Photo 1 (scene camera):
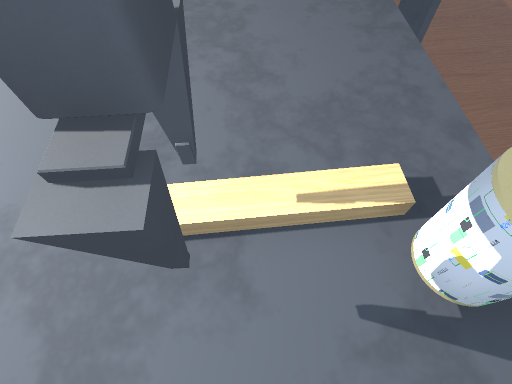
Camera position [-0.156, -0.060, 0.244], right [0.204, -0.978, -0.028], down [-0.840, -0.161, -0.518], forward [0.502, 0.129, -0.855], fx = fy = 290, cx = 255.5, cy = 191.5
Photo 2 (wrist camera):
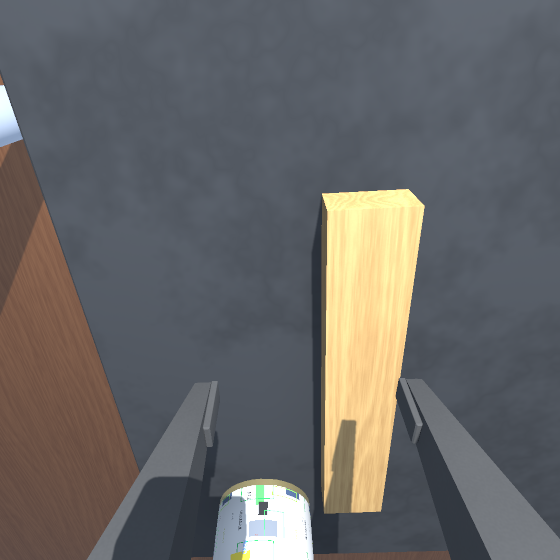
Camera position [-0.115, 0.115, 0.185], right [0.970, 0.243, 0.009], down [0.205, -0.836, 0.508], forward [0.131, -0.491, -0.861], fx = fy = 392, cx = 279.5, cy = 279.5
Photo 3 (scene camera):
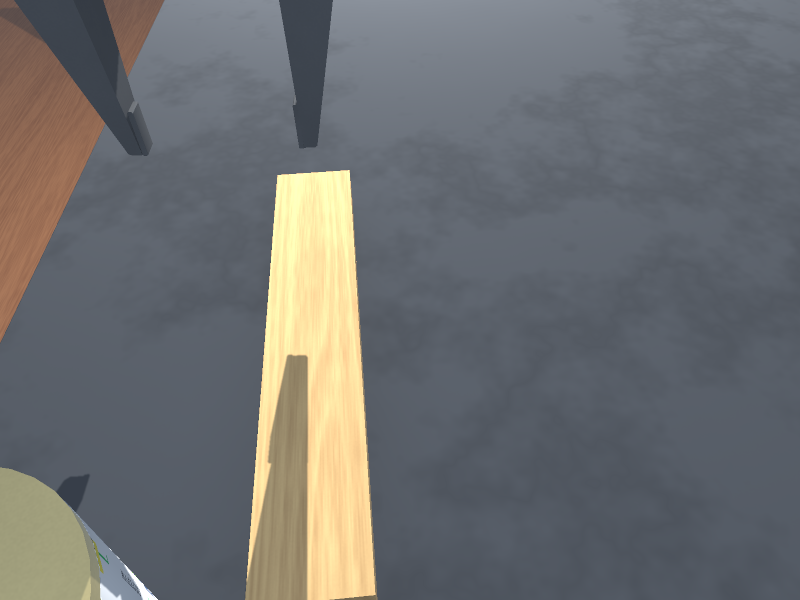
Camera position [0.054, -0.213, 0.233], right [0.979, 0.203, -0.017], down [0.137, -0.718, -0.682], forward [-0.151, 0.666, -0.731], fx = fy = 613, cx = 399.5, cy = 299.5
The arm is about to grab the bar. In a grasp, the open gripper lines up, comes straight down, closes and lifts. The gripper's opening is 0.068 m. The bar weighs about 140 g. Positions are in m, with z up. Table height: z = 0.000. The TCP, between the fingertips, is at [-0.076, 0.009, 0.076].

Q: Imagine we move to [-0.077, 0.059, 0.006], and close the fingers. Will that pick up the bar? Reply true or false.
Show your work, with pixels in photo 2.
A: Open fingertips: [252, 205] and [395, 203]
Their height above the table: 0.006 m
Way in: a finger hits the bar at [412, 206].
Answer: false
